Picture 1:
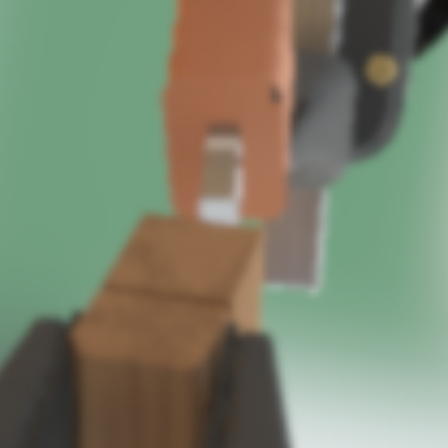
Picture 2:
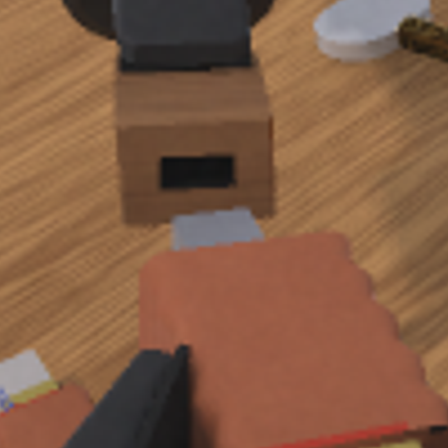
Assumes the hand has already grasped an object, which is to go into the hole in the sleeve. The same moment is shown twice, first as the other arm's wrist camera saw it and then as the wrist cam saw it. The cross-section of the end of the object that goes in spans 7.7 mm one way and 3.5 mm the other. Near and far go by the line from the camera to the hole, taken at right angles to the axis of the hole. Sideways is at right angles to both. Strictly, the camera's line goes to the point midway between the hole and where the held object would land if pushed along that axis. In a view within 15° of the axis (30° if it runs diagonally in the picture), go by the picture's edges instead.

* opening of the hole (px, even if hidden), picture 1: [203, 289]
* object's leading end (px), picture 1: [218, 228]
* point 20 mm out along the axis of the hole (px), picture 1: [246, 199]
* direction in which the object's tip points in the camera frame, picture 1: [0.01, 0.60, -0.80]
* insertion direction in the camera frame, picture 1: [-0.15, 0.41, -0.90]
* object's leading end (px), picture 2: [209, 226]
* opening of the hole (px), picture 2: [197, 172]
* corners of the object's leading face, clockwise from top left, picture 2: [171, 216], [247, 207], [246, 236], [170, 245]
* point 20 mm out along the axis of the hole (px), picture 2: [206, 249]
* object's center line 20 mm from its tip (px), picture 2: [266, 340]
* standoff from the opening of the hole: 12 mm
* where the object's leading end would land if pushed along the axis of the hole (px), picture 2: [204, 183]
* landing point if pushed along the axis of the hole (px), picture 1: [190, 282]

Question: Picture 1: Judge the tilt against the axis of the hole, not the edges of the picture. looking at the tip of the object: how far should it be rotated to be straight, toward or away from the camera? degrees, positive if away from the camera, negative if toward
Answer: -8°

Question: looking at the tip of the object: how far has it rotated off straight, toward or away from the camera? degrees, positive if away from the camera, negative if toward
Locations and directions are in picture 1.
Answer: +8°

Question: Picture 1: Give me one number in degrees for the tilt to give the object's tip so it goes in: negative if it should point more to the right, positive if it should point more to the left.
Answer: +13°

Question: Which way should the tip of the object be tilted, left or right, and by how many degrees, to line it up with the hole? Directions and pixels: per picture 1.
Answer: Left, 13 degrees

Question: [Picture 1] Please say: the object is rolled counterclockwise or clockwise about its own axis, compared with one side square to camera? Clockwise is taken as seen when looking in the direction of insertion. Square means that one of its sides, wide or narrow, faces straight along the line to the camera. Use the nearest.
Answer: clockwise

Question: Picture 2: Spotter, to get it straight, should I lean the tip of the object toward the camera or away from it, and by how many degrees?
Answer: Away from the camera, 11°
